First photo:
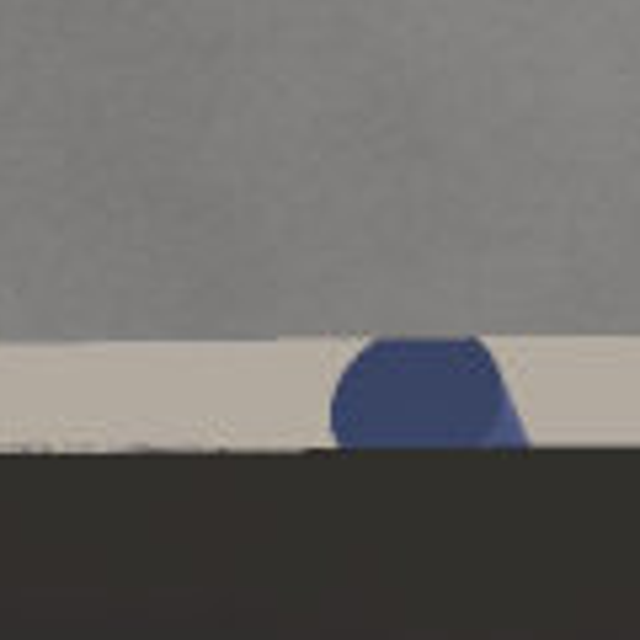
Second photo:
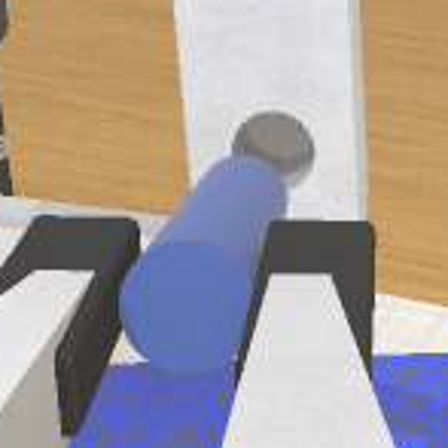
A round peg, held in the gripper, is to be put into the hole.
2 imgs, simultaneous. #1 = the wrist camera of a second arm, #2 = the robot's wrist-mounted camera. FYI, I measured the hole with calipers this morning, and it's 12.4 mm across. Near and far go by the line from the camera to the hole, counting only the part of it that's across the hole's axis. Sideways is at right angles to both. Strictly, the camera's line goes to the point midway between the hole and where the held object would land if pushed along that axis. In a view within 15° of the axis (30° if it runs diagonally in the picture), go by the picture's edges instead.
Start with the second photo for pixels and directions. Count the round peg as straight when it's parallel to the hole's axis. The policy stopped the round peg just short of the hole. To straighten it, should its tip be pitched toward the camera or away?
Its tip should be pitched toward the camera.
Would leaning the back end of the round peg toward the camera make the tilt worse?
Yes
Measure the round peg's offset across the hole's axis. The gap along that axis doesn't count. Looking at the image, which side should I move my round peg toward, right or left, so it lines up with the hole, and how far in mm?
Right, 1.9 mm
